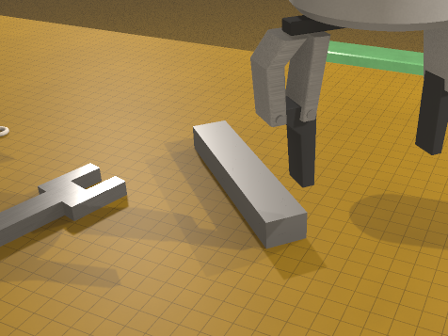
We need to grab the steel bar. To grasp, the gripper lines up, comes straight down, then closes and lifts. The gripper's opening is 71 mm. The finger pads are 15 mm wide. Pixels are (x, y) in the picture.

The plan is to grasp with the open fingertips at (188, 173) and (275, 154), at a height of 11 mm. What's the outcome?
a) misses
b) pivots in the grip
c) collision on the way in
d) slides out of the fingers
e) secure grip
e
